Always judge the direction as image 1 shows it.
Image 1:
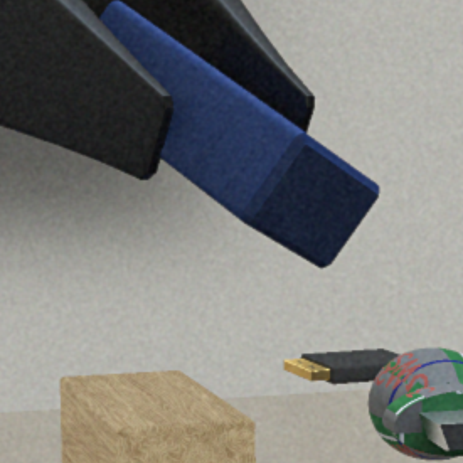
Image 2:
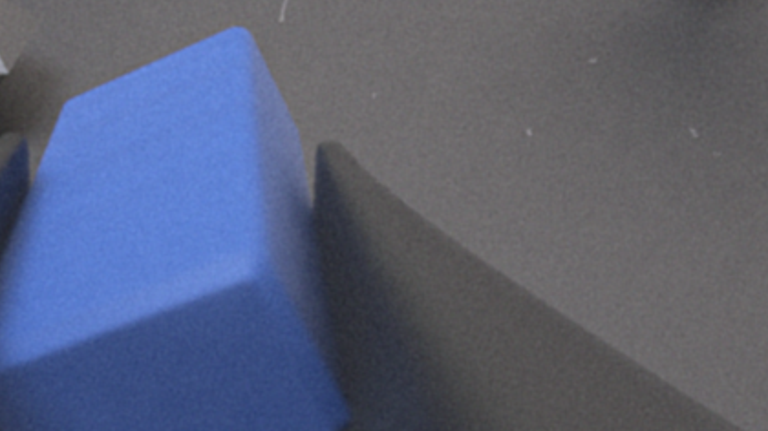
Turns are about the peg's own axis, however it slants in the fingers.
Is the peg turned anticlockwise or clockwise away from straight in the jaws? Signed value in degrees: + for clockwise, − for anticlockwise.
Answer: 26
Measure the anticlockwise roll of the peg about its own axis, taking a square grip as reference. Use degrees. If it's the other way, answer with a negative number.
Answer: -26
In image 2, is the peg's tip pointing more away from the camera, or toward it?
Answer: away
